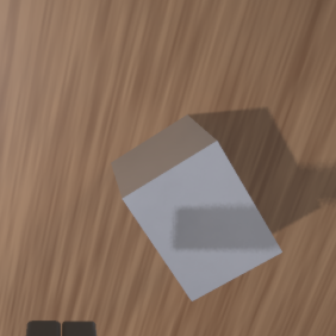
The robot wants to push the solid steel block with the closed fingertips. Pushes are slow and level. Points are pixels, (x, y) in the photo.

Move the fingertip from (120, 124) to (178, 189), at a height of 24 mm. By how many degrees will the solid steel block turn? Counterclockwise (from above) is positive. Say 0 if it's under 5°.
0
